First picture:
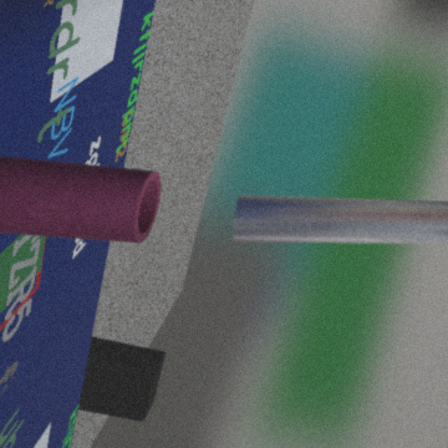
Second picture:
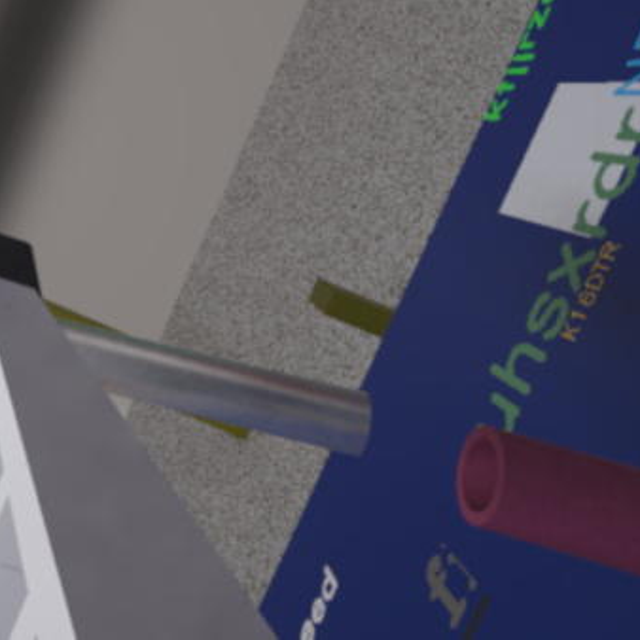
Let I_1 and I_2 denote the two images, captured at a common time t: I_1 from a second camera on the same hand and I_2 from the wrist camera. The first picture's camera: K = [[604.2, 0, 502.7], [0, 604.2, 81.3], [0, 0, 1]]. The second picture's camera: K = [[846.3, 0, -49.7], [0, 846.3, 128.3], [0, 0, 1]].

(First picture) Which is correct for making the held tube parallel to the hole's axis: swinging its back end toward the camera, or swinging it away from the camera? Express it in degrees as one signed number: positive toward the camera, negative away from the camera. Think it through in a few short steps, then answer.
If it were straight, the held tube would be seen about 82° from end-on
It's seen about 82° from end-on
Its back end leans 82 - 82 = 0°
Answer: 0
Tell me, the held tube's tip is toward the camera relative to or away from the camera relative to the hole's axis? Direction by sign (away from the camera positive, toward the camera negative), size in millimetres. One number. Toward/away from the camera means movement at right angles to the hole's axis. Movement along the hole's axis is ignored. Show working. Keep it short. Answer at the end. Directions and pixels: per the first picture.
The first picture: tip at (237,218), hole at (148,206)
The second picture: tip at (360,424), hole at (479,474)
Let g be the gap along the axis, d the offset away from the first picture's camera, and s the offset downward in the first picture
s ≈ 0.6 mm
In the first picture it looks 12.4 mm out along the axis: 0.96 g + 0.26 d = 12.4
In the second picture it looks -1.7 mm across the axis (down is positive): -0.8 d - 0.6 s = -1.7
Solving: g = 12.5 mm, d = 1.7 mm
Answer: 1.7
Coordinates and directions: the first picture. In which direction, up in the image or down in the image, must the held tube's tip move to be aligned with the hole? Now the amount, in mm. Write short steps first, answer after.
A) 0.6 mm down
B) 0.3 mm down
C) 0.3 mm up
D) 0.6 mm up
Tip at (237,218), hole at (148,206)
Gap along the axis ≈ 12.4 mm
Pushed straight in, it lands at (150,211)
Its miss has a component of 4.3 px down in the image
Scale that way ≈ 6.94 px/mm
Offset = 4.3 / 6.94 = 0.6 mm
Answer: D
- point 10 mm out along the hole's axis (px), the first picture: (220,212)
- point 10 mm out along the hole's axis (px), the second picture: (382,446)
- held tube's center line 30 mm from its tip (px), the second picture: (94,358)
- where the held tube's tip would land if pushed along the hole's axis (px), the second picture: (479,458)
